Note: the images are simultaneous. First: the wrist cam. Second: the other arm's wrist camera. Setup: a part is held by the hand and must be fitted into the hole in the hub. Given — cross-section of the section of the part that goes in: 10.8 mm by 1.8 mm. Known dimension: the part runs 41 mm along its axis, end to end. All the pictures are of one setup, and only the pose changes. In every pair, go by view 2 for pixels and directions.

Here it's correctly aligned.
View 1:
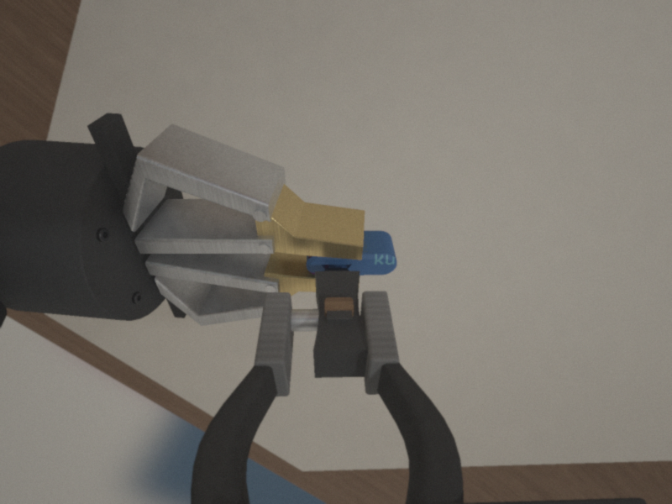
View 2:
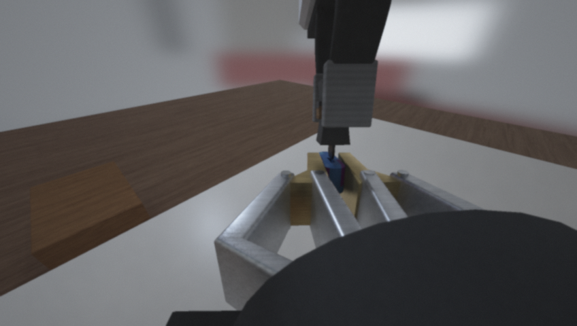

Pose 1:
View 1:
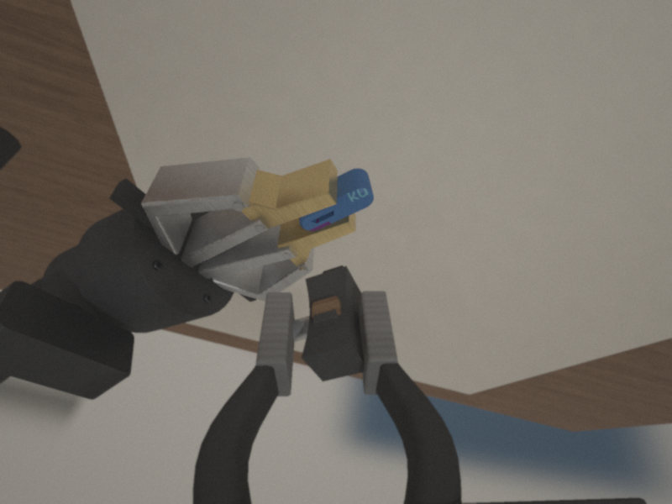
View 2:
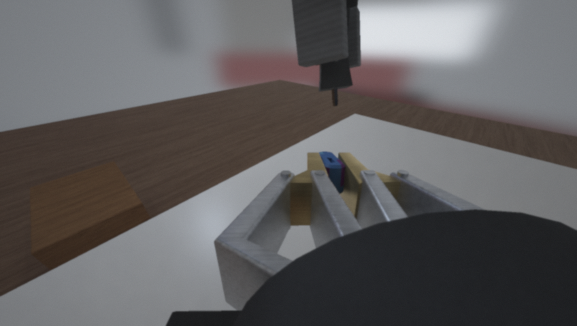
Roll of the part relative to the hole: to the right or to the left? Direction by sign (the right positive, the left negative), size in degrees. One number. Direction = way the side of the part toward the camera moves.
-6
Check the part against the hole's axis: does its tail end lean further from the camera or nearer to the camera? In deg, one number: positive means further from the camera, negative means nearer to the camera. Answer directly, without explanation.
-2
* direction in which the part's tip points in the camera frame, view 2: [0.12, 0.95, 0.27]
